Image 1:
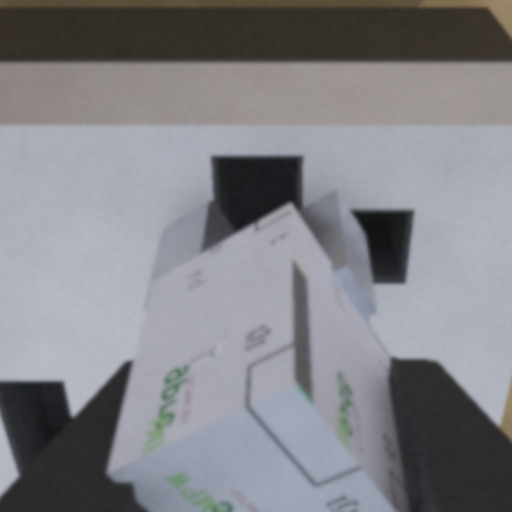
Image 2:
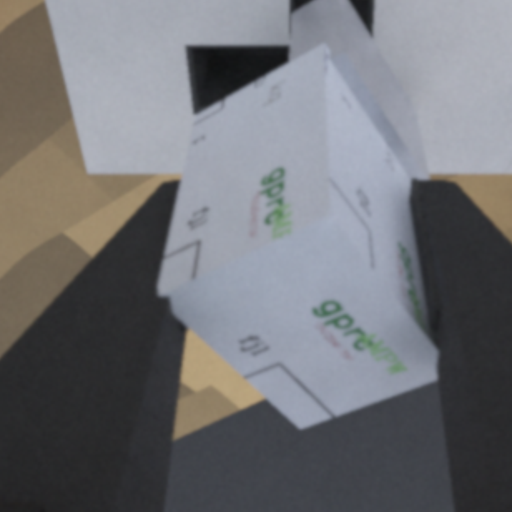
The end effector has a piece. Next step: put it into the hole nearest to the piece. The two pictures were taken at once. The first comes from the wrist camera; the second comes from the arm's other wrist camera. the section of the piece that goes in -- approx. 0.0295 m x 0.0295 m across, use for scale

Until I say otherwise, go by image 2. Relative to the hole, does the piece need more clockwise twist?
Yes.
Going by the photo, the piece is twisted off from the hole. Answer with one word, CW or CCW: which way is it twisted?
CCW
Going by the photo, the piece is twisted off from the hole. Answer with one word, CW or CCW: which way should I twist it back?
CW
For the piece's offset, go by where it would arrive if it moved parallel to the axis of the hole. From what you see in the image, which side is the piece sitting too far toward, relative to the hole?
The right
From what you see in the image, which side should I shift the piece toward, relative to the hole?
The left
